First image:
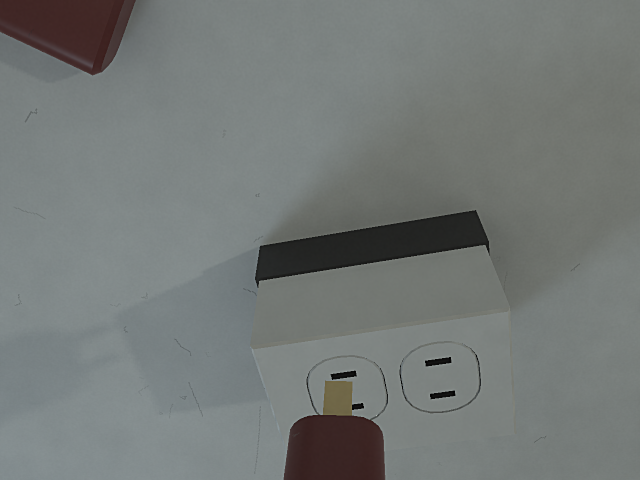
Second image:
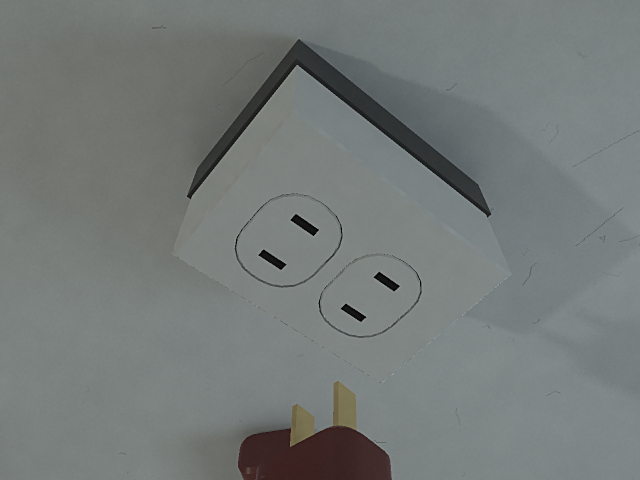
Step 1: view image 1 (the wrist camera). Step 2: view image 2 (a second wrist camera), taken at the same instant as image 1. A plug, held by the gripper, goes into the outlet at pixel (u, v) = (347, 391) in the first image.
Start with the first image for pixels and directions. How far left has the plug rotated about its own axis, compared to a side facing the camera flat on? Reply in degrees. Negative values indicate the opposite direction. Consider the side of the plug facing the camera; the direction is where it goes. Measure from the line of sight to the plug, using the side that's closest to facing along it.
2
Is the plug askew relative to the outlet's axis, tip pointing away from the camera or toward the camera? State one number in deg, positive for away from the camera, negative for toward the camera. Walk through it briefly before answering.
Tip at [338, 403]
20 mm back along its center line: [336, 469]
If it were straight, that would be at [340, 474]
The difference has a component of 3.9 px toward the camera
At about 3.11 px/mm, that's 3.9 / 3.11 = 1.3 mm
Its rear end leans asin(1.3 / 20) = 4° that way, so its tip points away from the camera
Answer: 4
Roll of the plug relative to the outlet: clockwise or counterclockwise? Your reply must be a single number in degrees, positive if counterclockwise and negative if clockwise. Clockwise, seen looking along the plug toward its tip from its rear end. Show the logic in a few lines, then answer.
Across its tip, its midline runs from [325, 402] to [352, 403]
Matched to the outlet, that would run from [325, 404] to [351, 401]
So it's rolled about 10° clockwise
Answer: -10
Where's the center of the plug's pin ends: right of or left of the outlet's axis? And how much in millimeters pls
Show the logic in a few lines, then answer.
Tip at [338, 403], outlet at [347, 391]
Gap along the axis ≈ 21.3 mm
Pushed straight in, it lands at [337, 343]
Its miss has a component of 8.7 px left
Scale that way ≈ 3.67 px/mm
Offset = 8.7 / 3.67 = 2.4 mm
Answer: 2.4 mm left
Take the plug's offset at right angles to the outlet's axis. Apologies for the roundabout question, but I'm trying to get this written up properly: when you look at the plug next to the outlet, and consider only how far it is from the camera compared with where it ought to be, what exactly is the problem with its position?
It's too close to the camera
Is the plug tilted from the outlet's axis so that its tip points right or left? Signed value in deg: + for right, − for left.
3
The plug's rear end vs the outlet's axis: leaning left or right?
Left
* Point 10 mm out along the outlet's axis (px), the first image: [348, 418]
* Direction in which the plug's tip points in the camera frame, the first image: [0.06, -0.48, 0.88]
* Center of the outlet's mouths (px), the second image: [369, 297]
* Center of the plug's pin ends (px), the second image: [323, 399]
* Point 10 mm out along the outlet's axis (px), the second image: [372, 322]
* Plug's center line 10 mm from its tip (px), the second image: [323, 434]
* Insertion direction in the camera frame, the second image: [0.00, -0.53, 0.85]
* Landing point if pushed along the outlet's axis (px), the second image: [323, 339]
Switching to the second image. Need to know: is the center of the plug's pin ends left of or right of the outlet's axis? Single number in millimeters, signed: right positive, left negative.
-12.5
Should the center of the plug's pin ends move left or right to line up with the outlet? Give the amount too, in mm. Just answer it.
12.5 mm right
